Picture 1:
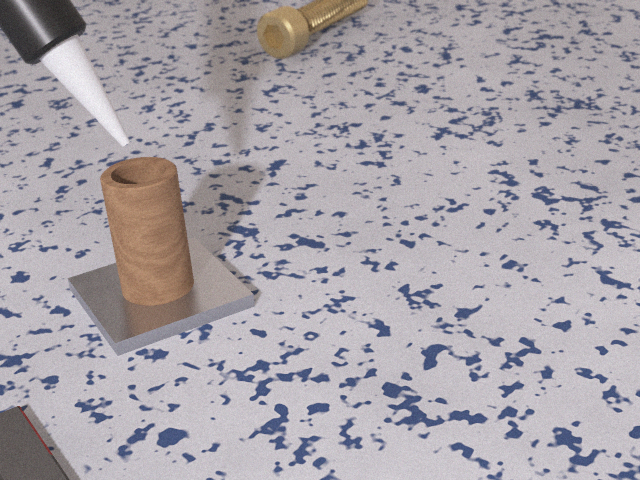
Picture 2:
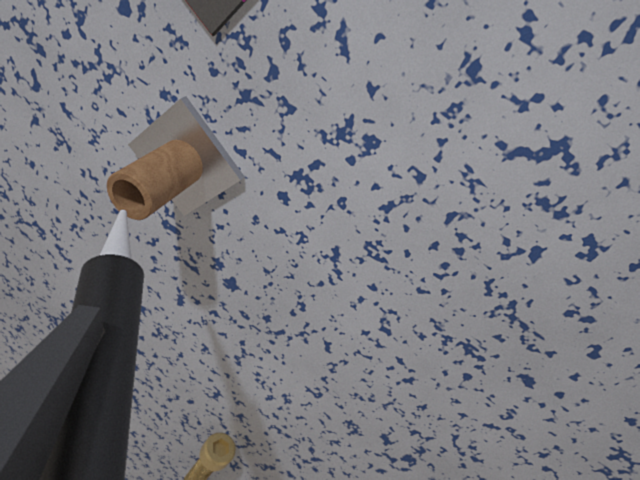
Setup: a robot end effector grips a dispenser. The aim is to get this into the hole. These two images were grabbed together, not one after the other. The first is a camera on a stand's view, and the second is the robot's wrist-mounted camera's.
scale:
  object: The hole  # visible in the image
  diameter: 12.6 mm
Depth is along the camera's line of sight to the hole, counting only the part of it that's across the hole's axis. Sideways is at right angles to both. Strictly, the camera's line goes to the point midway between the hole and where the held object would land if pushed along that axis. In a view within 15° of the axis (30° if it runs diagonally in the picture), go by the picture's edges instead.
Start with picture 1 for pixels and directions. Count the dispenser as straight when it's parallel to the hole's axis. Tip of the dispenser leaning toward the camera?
Yes

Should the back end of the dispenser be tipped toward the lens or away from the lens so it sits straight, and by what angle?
Toward the lens, 23°

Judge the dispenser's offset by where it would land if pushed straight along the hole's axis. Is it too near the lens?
No
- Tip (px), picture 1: (126, 144)
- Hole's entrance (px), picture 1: (138, 172)
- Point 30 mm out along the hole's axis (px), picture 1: (116, 45)
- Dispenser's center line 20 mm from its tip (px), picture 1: (74, 69)
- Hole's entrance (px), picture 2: (128, 197)
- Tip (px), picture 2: (123, 212)
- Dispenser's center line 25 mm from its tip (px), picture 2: (113, 269)
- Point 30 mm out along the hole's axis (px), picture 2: (55, 244)
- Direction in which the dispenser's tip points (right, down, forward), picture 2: [-0.20, -0.68, 0.71]
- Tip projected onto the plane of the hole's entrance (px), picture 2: (135, 204)
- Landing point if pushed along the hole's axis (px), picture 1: (130, 168)

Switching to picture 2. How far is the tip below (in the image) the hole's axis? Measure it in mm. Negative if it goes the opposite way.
+3.0
